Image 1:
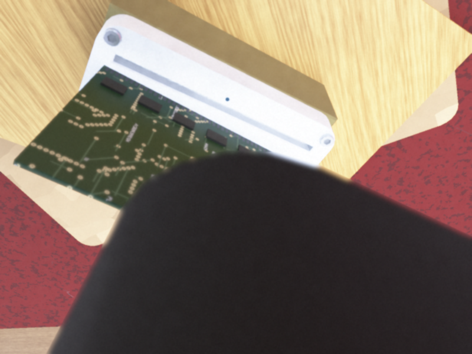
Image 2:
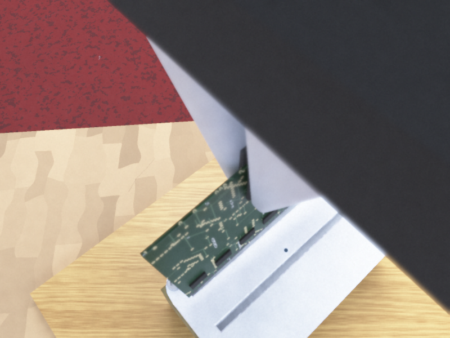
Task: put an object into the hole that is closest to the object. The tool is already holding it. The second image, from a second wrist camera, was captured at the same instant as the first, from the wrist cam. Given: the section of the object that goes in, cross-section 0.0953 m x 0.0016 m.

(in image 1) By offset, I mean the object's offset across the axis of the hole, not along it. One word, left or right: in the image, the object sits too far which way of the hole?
left
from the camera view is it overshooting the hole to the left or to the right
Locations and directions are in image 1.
to the left
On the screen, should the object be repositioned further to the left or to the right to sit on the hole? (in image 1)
It should be repositioned further to the right.
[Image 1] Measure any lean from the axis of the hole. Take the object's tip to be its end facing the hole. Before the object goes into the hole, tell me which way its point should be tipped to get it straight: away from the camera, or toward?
Toward
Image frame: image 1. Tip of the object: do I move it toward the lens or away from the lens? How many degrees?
Toward the lens, 5.6°
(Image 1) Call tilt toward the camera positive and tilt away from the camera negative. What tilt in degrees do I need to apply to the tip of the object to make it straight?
+5.6°
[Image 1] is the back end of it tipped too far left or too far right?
left
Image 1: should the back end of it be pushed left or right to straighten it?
right
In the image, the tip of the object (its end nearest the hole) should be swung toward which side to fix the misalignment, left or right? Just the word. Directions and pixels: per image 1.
left
